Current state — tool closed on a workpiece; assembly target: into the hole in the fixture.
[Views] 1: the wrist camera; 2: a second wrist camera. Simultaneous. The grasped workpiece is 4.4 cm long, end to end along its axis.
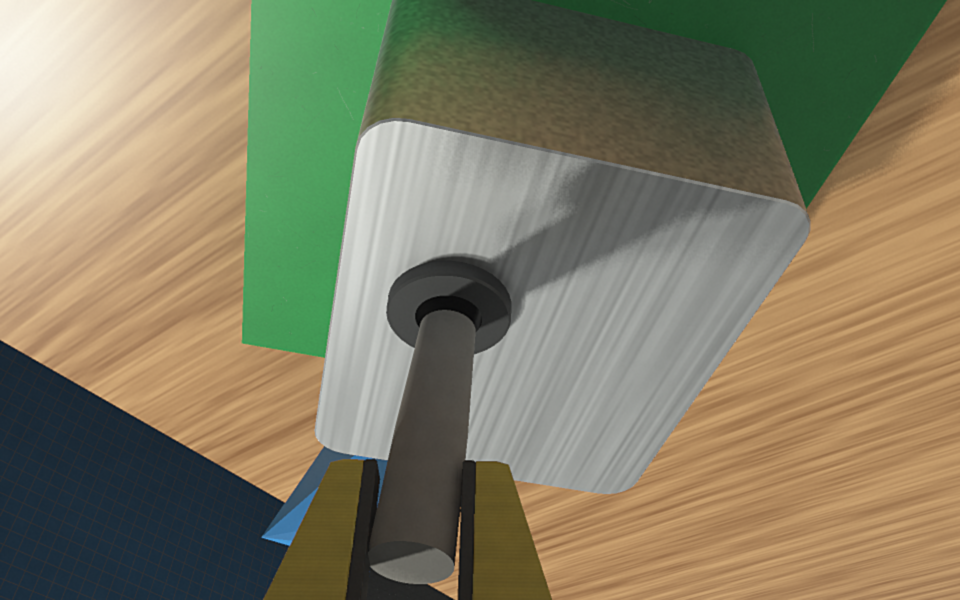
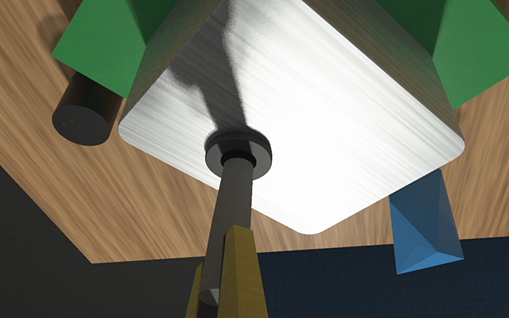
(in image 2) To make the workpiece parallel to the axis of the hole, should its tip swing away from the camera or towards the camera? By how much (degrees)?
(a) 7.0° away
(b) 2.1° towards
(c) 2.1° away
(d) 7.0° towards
c
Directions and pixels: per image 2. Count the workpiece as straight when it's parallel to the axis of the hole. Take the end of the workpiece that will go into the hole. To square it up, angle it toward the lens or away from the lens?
Away from the lens
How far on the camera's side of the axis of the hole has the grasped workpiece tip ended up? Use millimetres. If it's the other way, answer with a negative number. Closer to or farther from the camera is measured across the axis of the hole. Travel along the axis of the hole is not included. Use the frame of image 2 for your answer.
0.0
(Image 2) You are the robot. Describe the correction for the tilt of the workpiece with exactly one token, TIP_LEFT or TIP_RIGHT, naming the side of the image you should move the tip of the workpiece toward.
TIP_LEFT
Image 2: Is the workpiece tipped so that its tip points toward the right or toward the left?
Its tip points toward the right.
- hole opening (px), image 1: [448, 318]
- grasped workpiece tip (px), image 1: [447, 329]
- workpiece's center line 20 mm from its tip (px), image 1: [432, 422]
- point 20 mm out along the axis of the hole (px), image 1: [439, 411]
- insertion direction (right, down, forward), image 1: [0.04, -0.72, 0.70]
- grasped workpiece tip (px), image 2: [238, 167]
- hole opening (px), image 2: [238, 161]
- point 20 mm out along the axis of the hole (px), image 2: [234, 212]
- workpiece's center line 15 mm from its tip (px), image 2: [233, 206]
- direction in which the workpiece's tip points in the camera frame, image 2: [0.07, -0.76, 0.65]
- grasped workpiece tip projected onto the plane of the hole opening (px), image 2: [239, 162]
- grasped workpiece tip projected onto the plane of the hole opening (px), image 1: [448, 319]
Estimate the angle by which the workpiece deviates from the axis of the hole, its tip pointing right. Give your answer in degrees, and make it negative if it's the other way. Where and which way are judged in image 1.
+2.8
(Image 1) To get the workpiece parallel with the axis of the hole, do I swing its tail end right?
yes
